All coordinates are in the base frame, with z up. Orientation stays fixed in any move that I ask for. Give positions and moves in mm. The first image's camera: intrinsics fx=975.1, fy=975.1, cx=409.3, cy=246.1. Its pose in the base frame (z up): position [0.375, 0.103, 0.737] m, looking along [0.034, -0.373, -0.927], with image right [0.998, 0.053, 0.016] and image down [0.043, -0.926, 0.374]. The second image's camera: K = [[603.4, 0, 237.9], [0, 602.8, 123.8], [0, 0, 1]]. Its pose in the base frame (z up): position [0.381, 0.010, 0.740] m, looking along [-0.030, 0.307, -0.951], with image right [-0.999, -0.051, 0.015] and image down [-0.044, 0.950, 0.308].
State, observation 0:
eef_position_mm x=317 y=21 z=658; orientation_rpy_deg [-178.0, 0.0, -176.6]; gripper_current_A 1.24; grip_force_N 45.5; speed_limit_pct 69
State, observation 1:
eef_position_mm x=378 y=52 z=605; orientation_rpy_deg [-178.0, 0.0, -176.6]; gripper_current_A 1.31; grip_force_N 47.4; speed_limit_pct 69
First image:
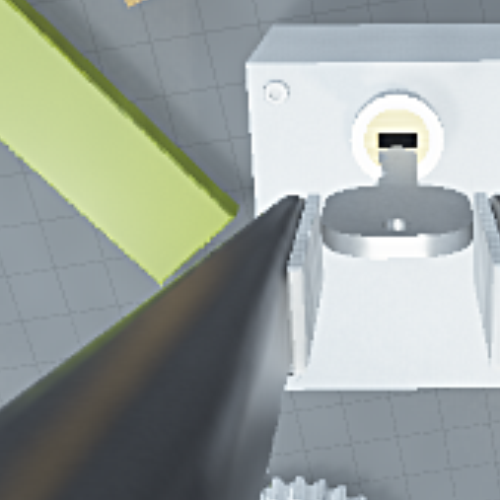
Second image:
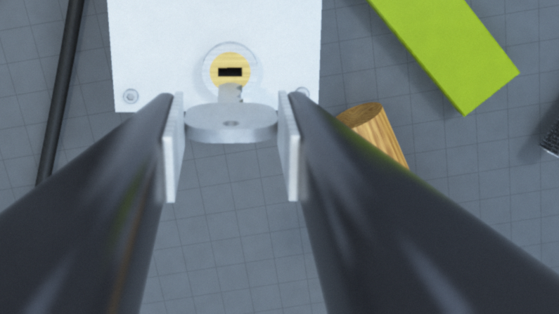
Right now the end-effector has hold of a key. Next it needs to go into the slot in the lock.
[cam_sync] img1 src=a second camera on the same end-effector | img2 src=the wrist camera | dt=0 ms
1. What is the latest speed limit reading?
69%
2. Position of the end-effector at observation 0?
x=317 y=21 z=658
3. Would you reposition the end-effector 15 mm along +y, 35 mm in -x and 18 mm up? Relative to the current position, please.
x=-35 y=15 z=18
